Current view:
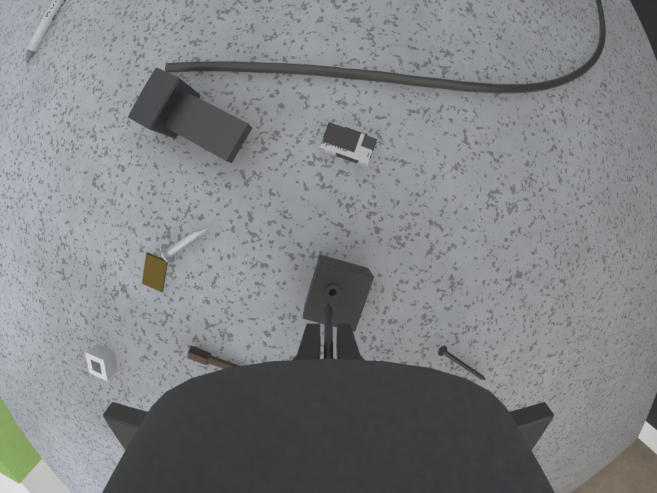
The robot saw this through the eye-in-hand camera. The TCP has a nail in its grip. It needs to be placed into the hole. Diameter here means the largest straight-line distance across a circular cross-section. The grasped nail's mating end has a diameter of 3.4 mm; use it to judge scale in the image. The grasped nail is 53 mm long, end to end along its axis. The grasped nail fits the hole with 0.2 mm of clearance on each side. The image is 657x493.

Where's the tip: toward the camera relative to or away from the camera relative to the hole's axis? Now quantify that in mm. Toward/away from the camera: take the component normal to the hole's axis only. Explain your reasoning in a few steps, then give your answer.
Tip at x=328, y=303, hole at x=332, y=292
Gap along the axis ≈ 14.5 mm
Pushed straight in, it lands at x=327, y=294
Its miss has a component of 0.9 px away from the camera
Scale that way ≈ 1.85 px/mm
Offset = 0.9 / 1.85 = 0.5 mm
Answer: 0.5 mm away

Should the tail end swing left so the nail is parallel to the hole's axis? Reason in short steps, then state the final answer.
Tip at x=328, y=303
30 mm back along its center line: x=328, y=341
If it were straight, that would be at x=330, y=332
The difference has a component of 2.6 px left
At about 2.68 px/mm, that's 2.6 / 2.68 = 1.0 mm
Its tail end leans asin(1.0 / 30) = 2° that way, so its tip points right
Answer: no

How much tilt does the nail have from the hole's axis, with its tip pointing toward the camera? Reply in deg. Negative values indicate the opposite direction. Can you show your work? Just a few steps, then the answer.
Tip at x=328, y=303
30 mm back along its center line: x=328, y=341
If it were straight, that would be at x=330, y=332
The difference has a component of 9.4 px away from the camera
At about 2.36 px/mm, that's 9.4 / 2.36 = 4.0 mm
Its tail end leans asin(4.0 / 30) = 8° that way, so its tip points toward the camera
Answer: 8

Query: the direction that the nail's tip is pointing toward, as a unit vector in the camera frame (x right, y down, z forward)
[0.00, -0.30, 0.96]
